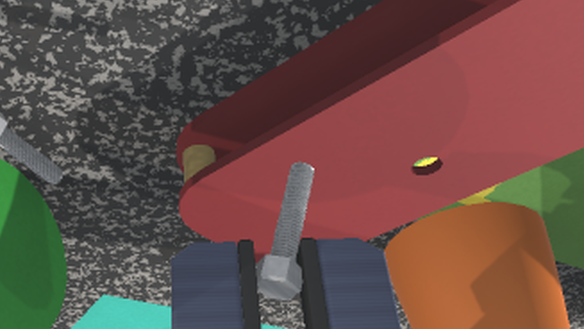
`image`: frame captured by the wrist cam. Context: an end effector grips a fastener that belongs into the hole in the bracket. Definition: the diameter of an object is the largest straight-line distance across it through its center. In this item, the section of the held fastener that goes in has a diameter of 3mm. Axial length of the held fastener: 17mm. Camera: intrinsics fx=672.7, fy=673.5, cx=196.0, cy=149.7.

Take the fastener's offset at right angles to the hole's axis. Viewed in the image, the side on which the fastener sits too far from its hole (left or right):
Left

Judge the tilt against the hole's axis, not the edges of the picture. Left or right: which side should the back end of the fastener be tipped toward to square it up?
Right

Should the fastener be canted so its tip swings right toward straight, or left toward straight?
Left

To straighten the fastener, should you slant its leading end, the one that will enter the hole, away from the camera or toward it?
toward

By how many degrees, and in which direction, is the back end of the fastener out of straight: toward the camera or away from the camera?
8°, toward the camera

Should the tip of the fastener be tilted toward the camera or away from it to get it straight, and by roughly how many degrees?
Toward the camera, 8°

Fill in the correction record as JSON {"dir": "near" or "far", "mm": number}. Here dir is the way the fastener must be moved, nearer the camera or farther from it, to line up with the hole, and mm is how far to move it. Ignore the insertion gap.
{"dir": "far", "mm": 15.9}
